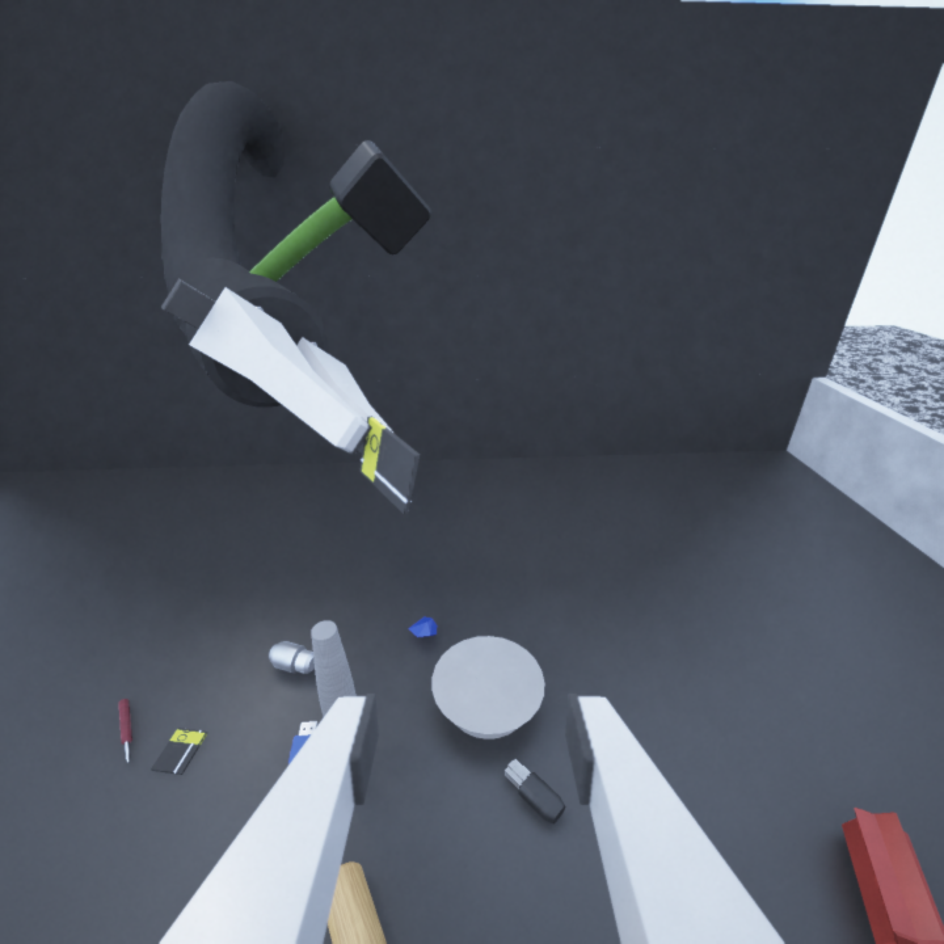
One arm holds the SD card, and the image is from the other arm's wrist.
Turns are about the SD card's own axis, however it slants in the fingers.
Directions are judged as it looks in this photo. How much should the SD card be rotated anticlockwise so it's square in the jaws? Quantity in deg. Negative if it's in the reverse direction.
-30
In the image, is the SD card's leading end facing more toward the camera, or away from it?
toward
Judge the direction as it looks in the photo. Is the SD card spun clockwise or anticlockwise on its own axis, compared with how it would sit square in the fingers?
anticlockwise
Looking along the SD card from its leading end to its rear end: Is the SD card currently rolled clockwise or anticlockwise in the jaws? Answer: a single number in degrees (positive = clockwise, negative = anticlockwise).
-30
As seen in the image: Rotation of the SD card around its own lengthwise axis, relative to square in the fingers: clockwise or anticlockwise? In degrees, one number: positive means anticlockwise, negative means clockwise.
30
